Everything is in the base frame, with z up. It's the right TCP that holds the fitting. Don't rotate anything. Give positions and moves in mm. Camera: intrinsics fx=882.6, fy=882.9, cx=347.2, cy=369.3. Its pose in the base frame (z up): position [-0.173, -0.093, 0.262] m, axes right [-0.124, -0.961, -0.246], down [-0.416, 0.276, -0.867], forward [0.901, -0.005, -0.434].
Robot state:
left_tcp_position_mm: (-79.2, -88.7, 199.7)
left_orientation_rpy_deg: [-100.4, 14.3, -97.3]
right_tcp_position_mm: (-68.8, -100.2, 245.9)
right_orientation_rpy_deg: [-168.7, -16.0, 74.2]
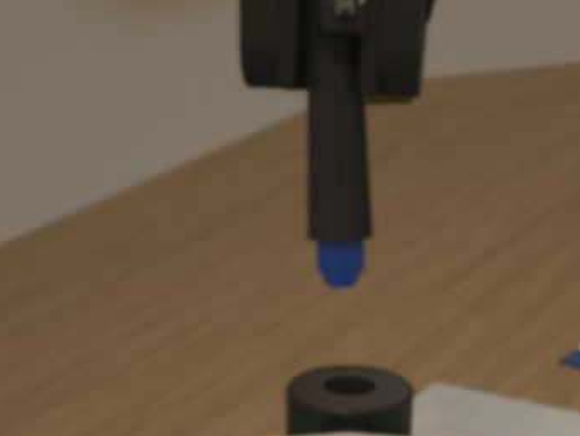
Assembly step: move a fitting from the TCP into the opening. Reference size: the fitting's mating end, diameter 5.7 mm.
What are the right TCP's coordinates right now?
(-68.8, -100.2, 245.9)
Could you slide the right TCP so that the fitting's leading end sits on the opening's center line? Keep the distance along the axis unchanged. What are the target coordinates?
(-72.6, -101.0, 245.9)
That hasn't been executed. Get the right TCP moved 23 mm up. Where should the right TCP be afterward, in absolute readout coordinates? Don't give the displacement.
(-68.8, -100.2, 268.9)
